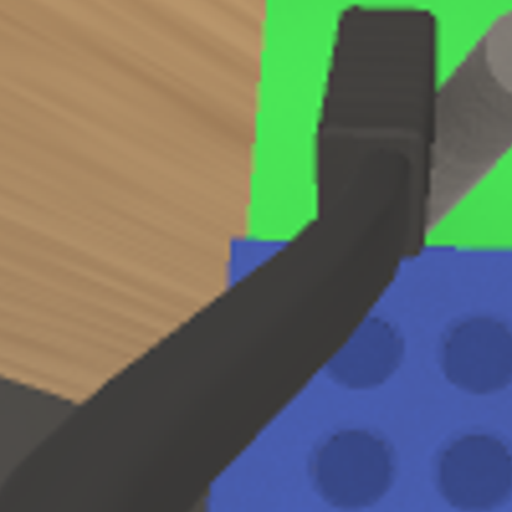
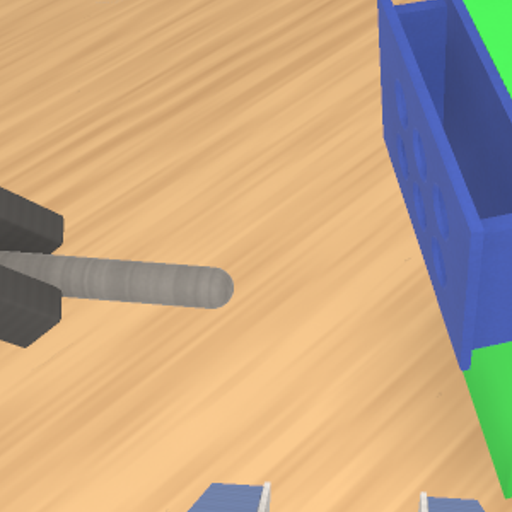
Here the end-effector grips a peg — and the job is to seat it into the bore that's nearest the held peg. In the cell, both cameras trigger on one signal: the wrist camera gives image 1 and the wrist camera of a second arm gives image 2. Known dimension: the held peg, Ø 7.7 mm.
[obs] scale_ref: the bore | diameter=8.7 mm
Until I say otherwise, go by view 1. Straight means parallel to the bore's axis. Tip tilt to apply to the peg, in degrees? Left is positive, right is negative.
-18.7°

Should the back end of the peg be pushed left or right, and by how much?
Left, 18.7°

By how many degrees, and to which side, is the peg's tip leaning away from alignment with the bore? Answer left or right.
18.7 degrees, left

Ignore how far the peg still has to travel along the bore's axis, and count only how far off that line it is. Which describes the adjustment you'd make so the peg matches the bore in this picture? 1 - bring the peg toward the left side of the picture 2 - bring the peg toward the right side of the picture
1

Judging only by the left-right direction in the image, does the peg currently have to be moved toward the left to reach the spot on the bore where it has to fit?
Yes

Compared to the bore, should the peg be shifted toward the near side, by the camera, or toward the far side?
Toward the far side, 1.6 mm.

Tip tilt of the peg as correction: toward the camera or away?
As correction, the tip should be tilted 4.9° toward the camera.
